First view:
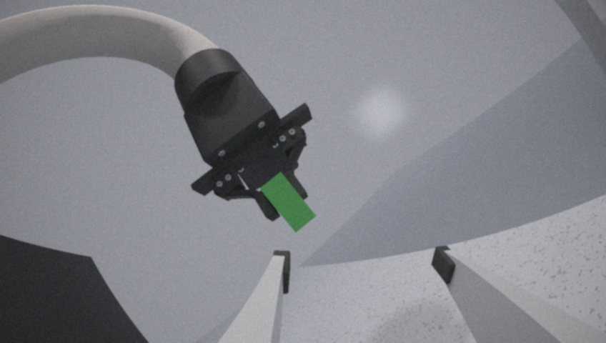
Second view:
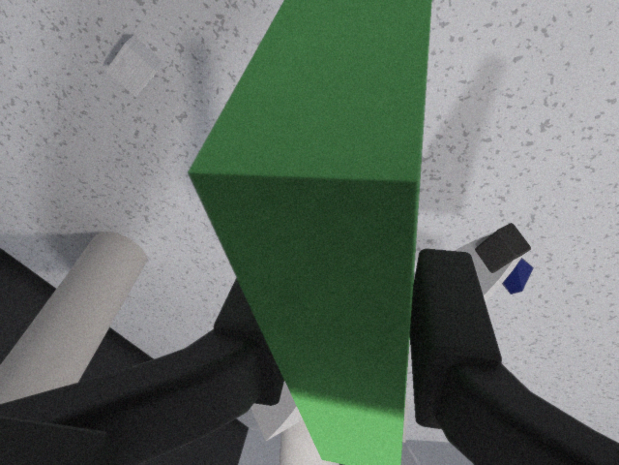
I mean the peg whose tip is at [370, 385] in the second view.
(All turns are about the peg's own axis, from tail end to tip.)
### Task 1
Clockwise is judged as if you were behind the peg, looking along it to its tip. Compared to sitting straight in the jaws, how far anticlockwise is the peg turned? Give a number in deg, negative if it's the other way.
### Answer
-4
